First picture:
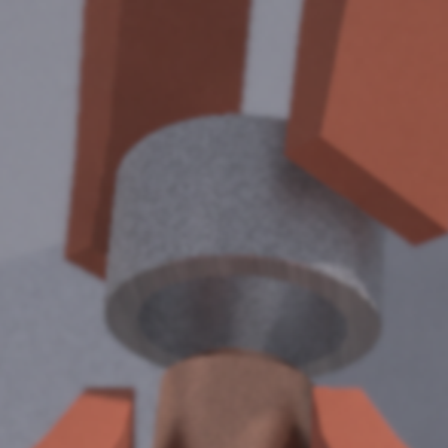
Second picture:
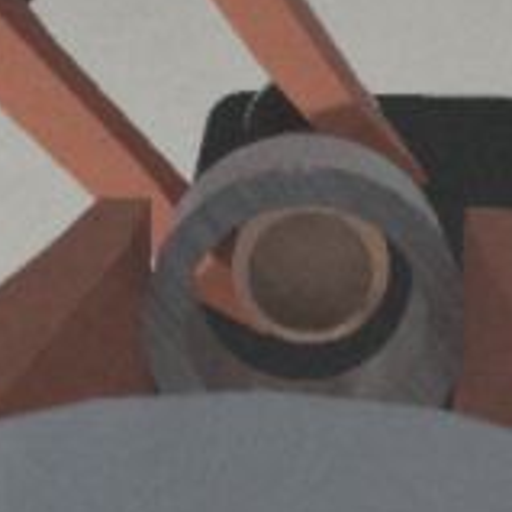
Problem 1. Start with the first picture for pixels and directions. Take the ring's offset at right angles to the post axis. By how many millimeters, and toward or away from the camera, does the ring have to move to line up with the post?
1 mm away from the camera.
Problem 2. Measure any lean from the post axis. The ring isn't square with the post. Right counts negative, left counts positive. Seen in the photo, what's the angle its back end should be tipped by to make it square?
-2°
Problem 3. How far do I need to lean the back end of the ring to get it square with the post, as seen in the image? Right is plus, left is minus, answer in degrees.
2°
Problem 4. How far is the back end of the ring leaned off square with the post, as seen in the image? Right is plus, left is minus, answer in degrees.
-2°
